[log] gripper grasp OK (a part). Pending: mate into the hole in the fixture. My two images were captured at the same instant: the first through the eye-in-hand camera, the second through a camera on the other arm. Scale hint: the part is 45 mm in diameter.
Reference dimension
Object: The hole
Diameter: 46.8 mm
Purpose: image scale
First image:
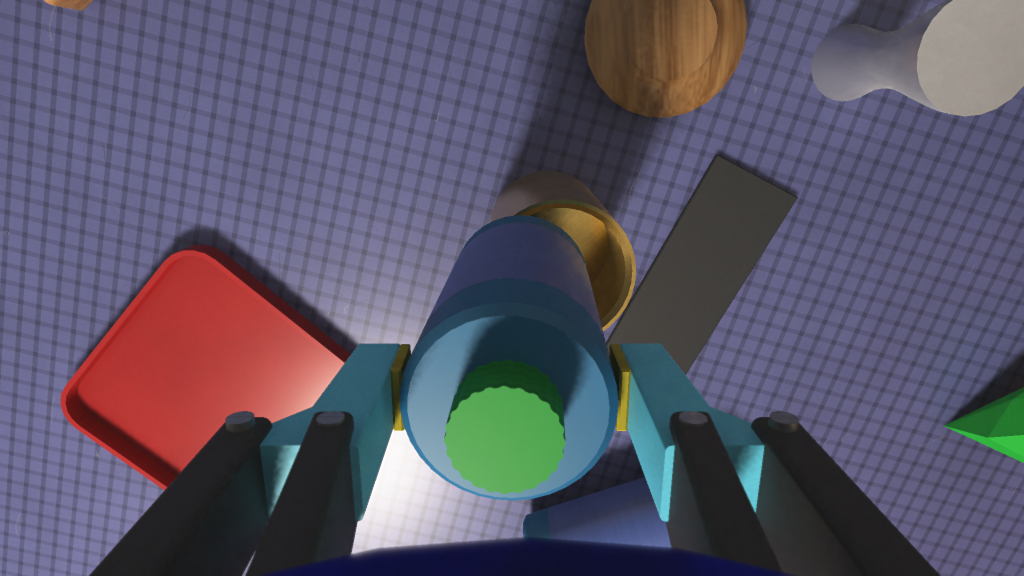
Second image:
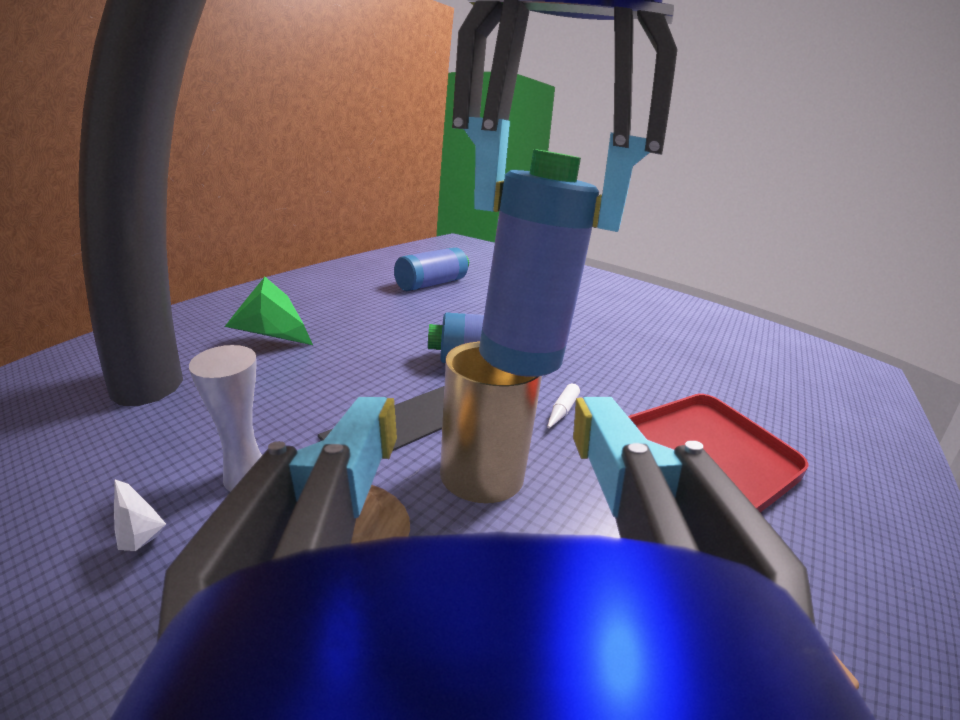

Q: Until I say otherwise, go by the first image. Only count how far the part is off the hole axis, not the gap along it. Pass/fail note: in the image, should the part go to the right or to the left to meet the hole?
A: To the right

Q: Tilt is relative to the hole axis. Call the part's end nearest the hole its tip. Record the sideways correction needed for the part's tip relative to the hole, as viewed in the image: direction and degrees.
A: Left, 3°

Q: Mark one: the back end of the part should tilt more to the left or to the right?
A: right

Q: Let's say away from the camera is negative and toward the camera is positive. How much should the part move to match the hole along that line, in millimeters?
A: -3.0 mm
